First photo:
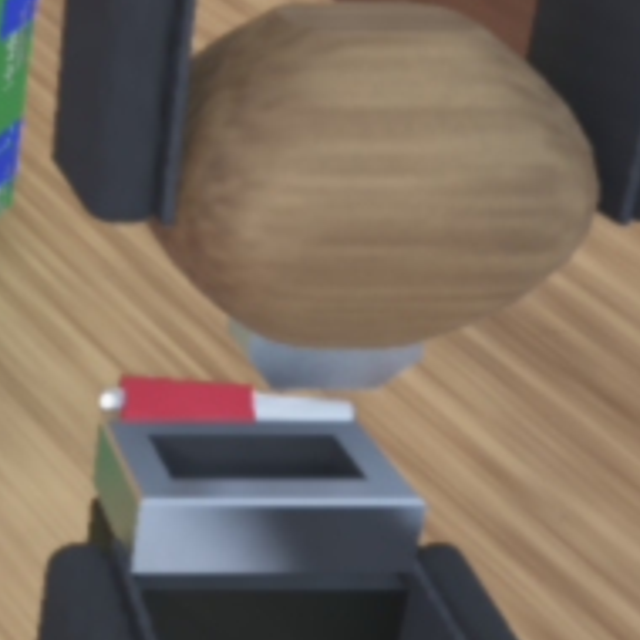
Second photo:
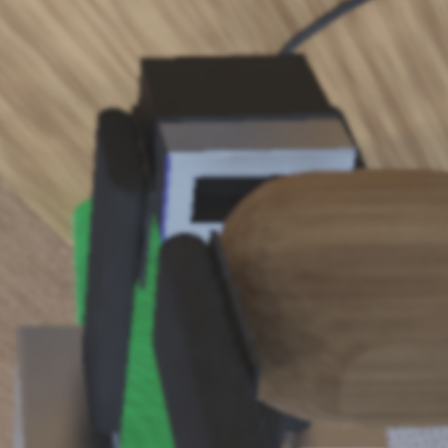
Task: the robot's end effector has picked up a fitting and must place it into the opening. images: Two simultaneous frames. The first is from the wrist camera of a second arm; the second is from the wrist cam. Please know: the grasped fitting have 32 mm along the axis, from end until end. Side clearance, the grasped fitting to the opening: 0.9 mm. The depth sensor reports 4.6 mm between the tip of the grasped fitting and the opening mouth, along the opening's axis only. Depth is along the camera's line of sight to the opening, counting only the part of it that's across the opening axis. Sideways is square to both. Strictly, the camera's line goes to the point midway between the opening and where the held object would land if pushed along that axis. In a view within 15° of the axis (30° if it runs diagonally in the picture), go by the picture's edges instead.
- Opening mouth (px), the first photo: (254, 456)
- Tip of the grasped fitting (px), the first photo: (315, 380)
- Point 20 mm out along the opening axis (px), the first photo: (287, 239)
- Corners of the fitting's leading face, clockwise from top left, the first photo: (257, 371), (358, 371), (374, 389), (271, 389)
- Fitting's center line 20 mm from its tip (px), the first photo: (350, 164)
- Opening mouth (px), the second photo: (256, 199)
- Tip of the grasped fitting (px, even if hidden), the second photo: (323, 185)
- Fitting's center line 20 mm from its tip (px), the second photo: (375, 298)
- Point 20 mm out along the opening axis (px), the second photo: (297, 308)
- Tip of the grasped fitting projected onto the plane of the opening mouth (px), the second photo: (312, 163)
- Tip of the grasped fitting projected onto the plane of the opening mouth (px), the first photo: (307, 426)
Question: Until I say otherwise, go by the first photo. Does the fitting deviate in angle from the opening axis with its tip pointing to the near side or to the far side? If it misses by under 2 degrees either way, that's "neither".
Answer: neither
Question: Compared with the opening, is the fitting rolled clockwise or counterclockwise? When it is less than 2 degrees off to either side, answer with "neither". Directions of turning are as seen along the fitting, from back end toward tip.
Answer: neither
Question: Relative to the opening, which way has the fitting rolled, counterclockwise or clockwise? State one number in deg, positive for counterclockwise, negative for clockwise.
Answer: 0.0
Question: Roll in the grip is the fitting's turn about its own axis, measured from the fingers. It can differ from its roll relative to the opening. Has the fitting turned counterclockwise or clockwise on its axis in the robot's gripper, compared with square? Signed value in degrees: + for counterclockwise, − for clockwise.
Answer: 0.0
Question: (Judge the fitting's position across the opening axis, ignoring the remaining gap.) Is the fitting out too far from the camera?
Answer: Yes
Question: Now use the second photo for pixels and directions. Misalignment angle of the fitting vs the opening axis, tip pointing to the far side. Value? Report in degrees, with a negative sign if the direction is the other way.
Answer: 0.0
